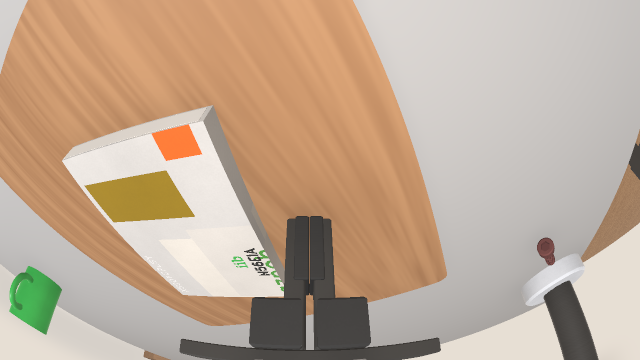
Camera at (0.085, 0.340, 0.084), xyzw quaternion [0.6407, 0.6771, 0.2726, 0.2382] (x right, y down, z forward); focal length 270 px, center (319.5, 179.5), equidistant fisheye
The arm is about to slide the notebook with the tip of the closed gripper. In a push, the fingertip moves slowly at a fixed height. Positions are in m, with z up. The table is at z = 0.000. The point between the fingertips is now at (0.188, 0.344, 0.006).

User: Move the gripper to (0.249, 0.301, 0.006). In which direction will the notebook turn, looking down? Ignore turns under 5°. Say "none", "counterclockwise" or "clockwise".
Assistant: clockwise
